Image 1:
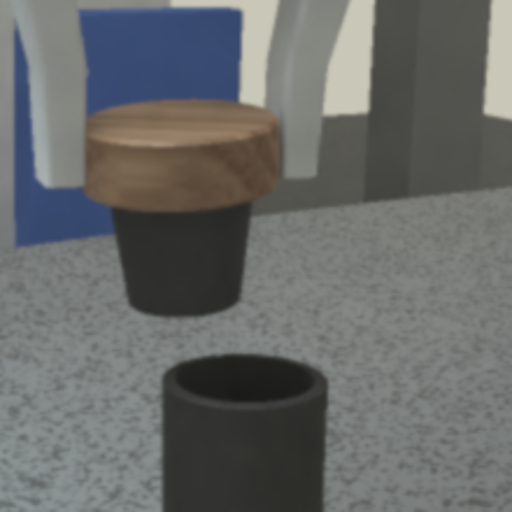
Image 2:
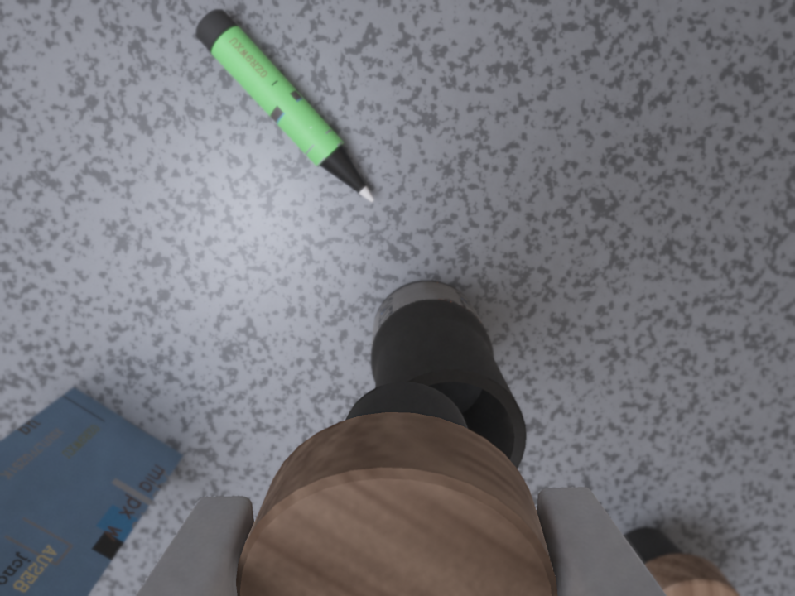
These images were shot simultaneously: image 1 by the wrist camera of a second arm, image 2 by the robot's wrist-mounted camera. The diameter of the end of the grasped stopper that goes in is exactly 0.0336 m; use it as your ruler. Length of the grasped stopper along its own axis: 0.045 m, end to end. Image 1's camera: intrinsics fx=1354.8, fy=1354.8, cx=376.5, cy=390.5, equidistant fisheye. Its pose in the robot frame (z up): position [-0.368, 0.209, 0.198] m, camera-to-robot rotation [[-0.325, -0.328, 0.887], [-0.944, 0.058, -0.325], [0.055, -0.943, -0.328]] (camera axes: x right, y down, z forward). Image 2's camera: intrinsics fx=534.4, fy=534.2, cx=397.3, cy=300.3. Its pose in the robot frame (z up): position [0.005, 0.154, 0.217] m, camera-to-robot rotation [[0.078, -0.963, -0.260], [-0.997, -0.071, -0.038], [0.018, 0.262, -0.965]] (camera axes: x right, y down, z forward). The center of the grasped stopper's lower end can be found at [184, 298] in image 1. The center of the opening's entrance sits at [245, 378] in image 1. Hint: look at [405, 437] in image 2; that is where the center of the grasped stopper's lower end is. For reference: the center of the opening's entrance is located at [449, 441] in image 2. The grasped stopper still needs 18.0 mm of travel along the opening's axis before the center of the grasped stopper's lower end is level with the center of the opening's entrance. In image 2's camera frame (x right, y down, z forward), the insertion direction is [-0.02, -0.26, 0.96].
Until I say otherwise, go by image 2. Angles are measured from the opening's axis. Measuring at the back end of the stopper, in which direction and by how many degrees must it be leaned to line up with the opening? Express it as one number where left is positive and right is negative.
-4°
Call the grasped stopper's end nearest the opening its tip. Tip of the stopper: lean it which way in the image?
Left
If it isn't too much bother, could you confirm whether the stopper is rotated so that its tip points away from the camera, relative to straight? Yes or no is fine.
No
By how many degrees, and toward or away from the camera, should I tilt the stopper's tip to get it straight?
3 degrees, away from the camera.
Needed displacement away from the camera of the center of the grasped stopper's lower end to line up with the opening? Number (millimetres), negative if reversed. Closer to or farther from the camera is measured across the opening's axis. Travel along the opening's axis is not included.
13.3
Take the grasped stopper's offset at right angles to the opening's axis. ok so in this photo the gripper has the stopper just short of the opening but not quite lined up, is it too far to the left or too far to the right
too far to the left
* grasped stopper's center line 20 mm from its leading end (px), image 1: [181, 219]
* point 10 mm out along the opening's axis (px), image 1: [246, 339]
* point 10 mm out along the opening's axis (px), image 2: [454, 463]
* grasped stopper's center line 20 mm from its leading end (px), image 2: [401, 496]
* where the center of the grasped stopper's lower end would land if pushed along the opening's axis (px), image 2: [403, 401]
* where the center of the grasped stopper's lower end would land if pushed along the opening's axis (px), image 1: [183, 368]
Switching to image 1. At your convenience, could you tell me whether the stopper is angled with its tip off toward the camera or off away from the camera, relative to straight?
Away
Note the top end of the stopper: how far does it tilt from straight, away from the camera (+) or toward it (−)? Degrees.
-4°
